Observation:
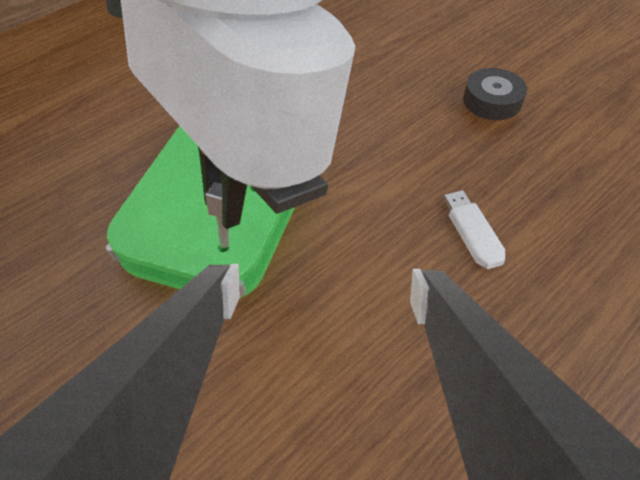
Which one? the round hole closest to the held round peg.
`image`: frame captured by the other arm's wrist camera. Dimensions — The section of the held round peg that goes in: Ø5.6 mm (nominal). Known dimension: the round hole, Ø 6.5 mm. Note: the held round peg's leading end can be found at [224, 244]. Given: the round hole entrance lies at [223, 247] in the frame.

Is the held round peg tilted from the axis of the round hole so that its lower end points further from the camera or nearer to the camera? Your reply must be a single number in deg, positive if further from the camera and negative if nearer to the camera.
-2
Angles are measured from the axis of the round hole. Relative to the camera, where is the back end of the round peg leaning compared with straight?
Away from the camera
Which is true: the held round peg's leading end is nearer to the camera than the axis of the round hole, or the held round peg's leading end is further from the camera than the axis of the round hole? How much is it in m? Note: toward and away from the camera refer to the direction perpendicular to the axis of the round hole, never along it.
0.007 m nearer
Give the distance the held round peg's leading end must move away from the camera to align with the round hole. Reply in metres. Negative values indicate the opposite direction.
0.007
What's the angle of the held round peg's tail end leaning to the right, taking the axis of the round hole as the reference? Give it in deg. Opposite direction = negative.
6
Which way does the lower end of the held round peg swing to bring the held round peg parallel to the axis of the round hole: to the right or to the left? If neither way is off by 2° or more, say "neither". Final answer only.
right
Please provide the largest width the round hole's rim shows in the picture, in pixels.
13
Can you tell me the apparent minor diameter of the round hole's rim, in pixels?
10
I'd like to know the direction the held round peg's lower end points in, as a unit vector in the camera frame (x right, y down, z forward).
[-0.08, 0.65, 0.76]
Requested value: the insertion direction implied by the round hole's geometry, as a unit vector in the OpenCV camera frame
[0.02, 0.59, 0.80]
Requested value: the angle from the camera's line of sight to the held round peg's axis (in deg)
40
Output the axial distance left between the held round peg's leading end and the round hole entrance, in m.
0.012
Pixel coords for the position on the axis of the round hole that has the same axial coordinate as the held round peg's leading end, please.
[219, 233]
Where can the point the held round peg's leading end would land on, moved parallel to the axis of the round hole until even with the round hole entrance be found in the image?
[228, 257]
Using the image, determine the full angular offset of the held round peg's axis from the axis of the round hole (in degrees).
7
